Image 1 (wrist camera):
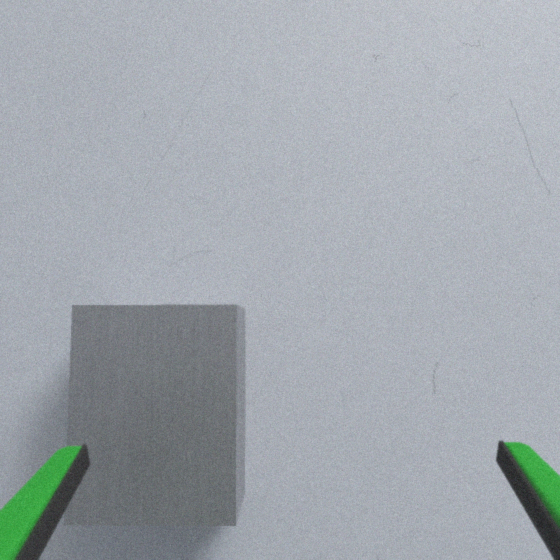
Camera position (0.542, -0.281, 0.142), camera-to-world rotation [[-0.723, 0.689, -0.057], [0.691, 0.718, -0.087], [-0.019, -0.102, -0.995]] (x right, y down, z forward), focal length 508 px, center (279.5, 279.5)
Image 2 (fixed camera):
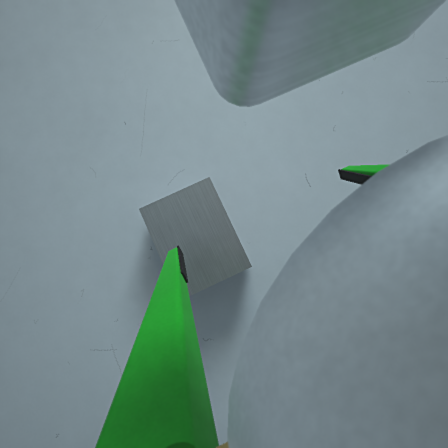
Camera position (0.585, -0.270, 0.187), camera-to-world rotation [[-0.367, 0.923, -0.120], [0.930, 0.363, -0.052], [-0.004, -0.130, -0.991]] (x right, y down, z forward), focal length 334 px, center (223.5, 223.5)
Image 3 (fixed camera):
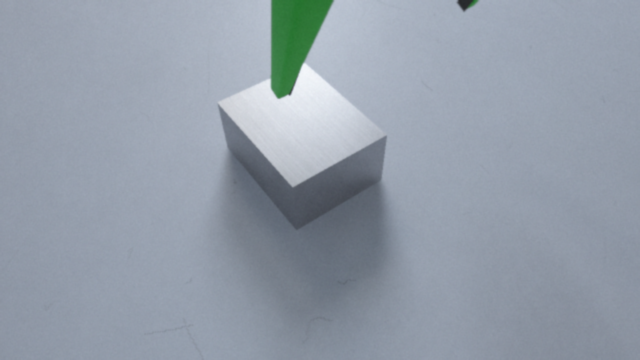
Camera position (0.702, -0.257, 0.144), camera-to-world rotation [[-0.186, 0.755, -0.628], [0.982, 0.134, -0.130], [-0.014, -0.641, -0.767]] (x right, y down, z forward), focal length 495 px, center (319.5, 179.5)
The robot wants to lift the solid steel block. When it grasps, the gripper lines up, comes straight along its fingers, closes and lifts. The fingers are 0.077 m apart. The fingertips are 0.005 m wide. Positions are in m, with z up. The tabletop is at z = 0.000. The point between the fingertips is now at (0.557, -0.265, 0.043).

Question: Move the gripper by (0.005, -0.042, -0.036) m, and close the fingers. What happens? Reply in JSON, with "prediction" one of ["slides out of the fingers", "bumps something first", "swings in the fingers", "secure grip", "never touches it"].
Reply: {"prediction": "secure grip"}

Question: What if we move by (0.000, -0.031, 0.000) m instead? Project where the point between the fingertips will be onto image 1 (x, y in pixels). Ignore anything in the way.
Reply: (181, 329)

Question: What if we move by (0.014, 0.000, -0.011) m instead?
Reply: (243, 487)

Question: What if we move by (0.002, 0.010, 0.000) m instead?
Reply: (320, 498)

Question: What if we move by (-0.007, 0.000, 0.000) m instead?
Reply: (319, 424)

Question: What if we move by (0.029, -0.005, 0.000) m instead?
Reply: (163, 541)
